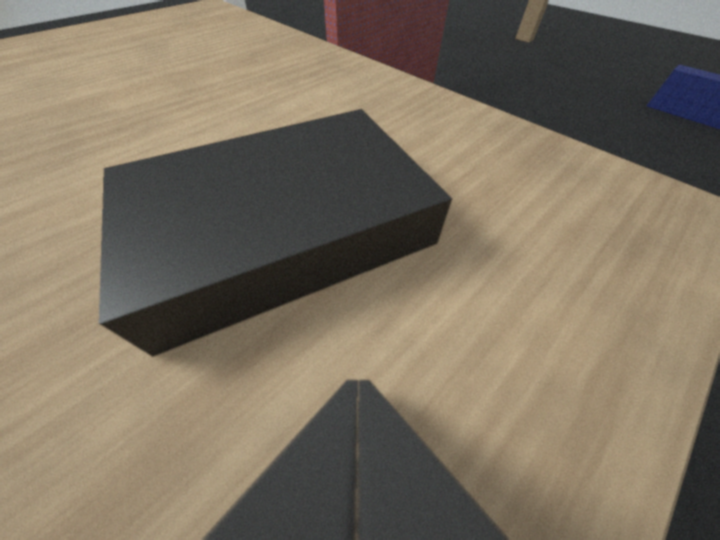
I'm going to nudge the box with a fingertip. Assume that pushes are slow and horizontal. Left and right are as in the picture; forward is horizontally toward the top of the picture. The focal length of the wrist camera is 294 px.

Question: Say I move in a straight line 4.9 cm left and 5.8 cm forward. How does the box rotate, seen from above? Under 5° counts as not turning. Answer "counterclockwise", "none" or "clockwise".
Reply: clockwise

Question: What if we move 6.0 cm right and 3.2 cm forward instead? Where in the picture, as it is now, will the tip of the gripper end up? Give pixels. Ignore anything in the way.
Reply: (496, 316)

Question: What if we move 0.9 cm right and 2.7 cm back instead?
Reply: (386, 487)

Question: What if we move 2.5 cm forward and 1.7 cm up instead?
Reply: (358, 312)

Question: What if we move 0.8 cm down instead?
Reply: (357, 399)
